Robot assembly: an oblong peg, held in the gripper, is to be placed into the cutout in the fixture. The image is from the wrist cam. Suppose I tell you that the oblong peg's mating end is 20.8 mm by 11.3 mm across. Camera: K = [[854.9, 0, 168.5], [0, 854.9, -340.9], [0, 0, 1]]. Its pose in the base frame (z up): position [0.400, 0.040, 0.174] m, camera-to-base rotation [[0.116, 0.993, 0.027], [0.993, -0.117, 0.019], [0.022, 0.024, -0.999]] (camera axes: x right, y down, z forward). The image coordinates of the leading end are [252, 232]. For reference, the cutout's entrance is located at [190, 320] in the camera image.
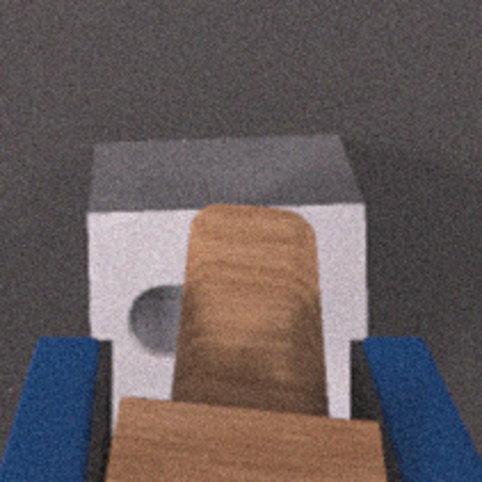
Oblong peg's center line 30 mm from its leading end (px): [249, 410]
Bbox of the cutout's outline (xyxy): [130, 286, 250, 354]
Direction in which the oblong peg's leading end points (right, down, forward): [0.11, -0.11, 0.99]
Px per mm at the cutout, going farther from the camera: 5.6
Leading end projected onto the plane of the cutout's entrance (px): [246, 195]
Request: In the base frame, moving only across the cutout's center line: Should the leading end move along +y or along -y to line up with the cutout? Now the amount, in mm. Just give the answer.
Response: -y, 12.3 mm
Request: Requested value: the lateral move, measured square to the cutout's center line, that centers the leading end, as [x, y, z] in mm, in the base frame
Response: [20.8, -12.3, 0.0]
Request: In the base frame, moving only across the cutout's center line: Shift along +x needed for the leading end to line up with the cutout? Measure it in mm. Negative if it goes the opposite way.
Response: 20.8
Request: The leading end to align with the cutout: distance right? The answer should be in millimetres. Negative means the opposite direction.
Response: -12.1
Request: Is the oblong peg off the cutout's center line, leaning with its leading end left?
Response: No
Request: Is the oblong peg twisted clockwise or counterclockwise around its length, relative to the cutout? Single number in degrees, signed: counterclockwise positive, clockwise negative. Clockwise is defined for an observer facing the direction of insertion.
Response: -1
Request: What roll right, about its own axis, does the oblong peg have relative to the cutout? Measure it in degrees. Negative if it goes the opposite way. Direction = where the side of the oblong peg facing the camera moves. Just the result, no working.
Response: 1
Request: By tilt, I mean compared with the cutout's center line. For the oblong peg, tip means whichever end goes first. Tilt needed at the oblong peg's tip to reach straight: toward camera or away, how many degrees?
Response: Away, 4°
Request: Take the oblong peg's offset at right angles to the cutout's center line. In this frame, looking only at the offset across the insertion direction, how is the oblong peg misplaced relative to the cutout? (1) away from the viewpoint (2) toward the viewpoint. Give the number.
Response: 2
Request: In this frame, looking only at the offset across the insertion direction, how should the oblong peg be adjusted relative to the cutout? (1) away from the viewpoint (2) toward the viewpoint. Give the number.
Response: 1
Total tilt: 9°
